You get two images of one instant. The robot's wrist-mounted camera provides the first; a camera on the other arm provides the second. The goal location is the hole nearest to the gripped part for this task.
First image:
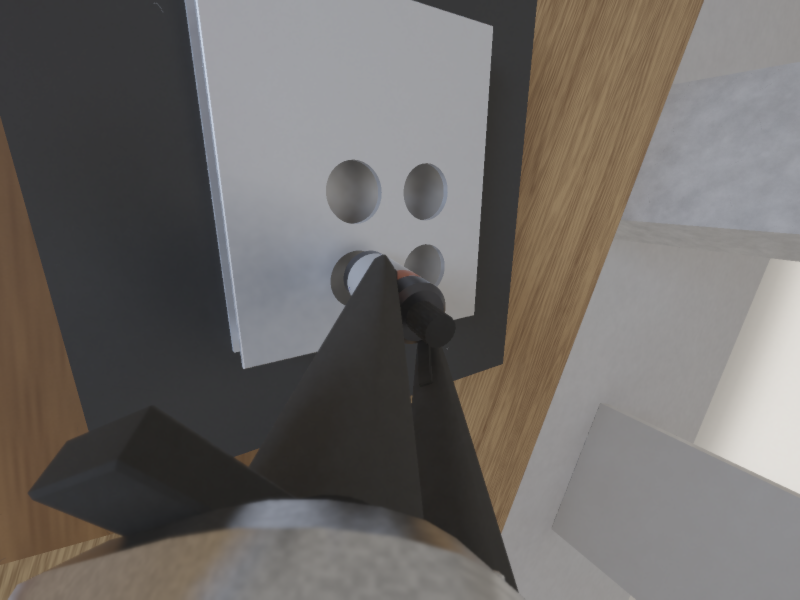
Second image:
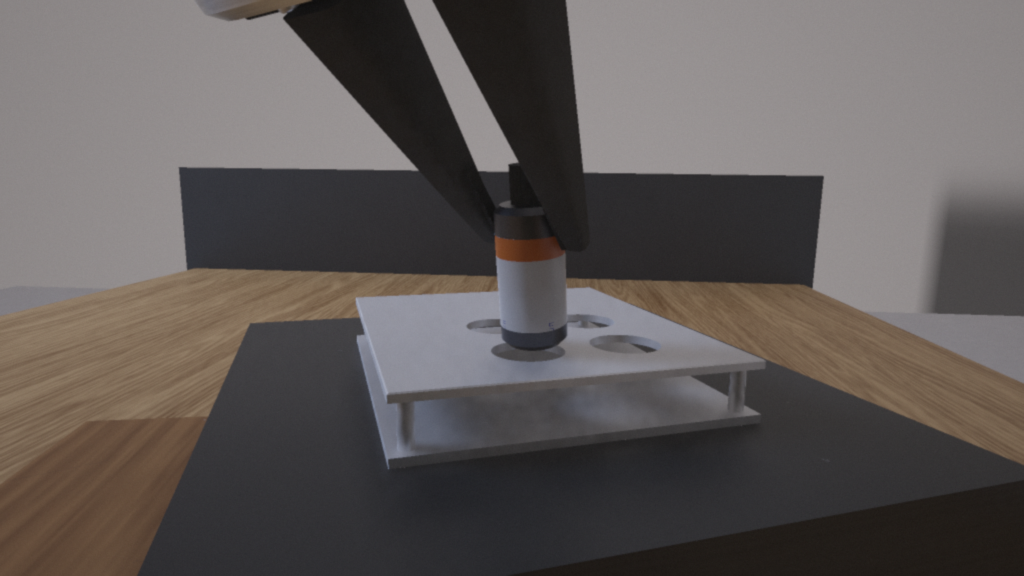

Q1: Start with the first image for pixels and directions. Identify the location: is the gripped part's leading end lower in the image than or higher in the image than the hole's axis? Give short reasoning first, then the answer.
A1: Leading end at (366, 274), hole at (357, 279)
Gap along the axis ≈ 2.8 mm
Pushed straight in, it lands at (363, 273)
Its miss has a component of 7.7 px toward the top of the picture
Scale that way ≈ 2.37 px/mm
Offset = 7.7 / 2.37 = 3.2 mm
Answer: higher
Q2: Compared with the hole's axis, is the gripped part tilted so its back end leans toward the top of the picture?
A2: no
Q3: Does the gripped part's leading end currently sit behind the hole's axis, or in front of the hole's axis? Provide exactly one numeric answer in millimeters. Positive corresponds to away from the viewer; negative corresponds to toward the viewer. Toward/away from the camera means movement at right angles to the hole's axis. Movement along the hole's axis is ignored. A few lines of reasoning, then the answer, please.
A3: The first image: leading end at (366, 274), hole at (357, 279)
The second image: leading end at (534, 340), hole at (528, 350)
Let g be the gap along the axis, d the offset away from the first image's camera, and s the offset downward in the first image
s ≈ -3.2 mm
In the first image it looks 2.8 mm out along the axis: 0.49 g + 0.87 d + 0.02 s = 2.8
In the second image it looks 3.5 mm out along the axis: 0.96 g - 0.04 d - 0.27 s = 3.5
Solving: g = 2.8 mm, d = 1.7 mm
Answer: 1.7
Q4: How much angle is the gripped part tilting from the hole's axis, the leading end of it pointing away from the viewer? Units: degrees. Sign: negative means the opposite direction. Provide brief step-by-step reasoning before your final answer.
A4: Leading end at (366, 274)
50 mm back along its center line: (427, 321)
If it were straight, that would be at (442, 305)
The difference has a component of 5.8 px toward the viewer
At about 2.37 px/mm, that's 5.8 / 2.37 = 2.4 mm
Its back end leans asin(2.4 / 50) = 3° that way, so its leading end points away from the viewer
Answer: 3
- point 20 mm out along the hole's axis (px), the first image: (381, 290)
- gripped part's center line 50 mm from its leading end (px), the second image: (527, 188)
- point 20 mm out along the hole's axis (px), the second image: (529, 290)
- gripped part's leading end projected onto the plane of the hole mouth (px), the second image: (534, 348)
